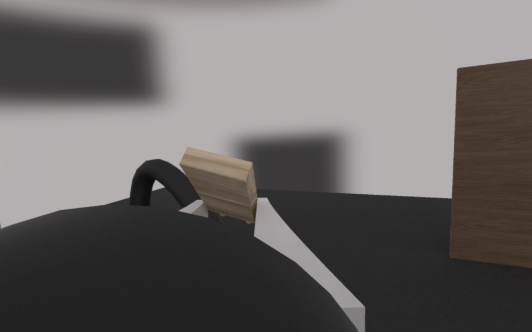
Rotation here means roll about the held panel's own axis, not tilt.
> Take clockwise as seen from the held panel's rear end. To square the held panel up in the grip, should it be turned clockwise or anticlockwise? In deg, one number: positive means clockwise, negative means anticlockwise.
-18
